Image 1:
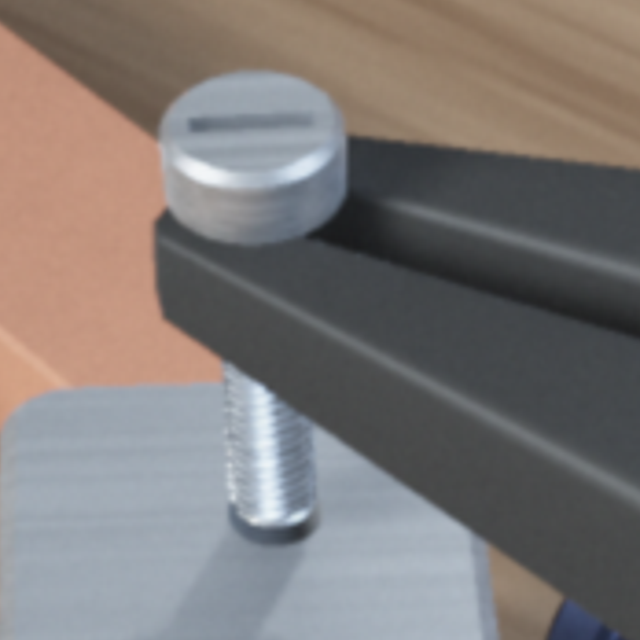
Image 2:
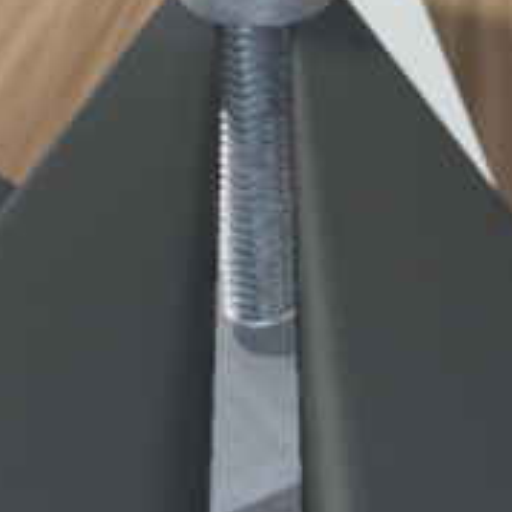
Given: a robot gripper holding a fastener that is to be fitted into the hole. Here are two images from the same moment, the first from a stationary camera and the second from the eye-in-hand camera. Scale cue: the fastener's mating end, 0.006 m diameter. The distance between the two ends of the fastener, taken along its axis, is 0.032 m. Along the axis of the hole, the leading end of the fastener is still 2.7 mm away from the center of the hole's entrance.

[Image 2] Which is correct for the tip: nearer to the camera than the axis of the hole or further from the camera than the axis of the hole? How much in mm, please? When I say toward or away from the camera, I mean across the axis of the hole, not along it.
Nearer, 0.6 mm
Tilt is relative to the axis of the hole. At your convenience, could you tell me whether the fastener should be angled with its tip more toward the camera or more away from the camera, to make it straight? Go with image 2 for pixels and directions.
Away
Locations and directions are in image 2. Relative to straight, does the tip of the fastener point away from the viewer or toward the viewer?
toward
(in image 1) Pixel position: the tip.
(274, 497)
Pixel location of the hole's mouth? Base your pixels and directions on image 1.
(275, 512)
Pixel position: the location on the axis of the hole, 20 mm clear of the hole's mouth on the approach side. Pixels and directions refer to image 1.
(274, 293)
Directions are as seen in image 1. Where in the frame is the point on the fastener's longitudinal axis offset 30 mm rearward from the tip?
(253, 150)
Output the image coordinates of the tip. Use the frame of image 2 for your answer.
(259, 307)
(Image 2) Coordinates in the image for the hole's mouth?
(273, 330)
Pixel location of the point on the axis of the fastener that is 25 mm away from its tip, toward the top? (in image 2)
(257, 21)
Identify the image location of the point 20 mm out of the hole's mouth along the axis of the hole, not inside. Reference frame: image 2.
(274, 112)
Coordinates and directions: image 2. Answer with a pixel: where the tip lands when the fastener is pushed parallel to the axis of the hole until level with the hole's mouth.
(259, 335)
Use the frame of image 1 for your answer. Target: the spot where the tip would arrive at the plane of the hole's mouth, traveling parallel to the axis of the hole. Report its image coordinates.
(274, 525)
